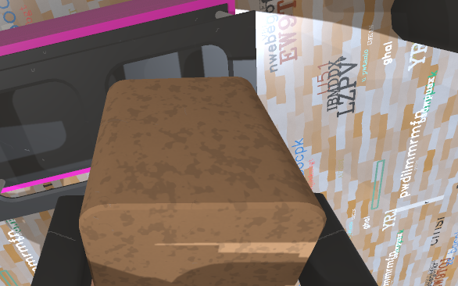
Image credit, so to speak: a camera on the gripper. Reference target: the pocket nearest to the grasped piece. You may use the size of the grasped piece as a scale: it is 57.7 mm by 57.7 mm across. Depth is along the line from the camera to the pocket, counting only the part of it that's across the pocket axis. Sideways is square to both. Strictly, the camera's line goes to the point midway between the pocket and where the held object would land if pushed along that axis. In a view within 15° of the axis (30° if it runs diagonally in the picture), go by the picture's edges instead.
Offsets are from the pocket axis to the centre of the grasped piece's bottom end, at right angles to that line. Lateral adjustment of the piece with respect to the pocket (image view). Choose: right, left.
Right

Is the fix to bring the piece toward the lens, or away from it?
Away from the lens, 7.6 mm.

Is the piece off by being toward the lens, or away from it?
Toward the lens, 7.6 mm.

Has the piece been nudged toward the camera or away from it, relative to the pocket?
Toward it

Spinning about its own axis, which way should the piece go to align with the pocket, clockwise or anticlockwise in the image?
It should go anticlockwise.

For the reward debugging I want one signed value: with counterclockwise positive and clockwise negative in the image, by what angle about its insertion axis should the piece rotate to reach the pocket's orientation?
9°

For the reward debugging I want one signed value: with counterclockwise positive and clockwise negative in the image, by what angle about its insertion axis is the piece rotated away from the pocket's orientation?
-9°

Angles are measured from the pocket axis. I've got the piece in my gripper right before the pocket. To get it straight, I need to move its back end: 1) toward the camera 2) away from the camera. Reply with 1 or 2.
1

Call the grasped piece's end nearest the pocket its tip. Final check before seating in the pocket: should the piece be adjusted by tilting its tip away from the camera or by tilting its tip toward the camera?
It should be adjusted by tilting its tip 4° away from the camera.

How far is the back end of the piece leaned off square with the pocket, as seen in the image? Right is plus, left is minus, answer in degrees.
-11°
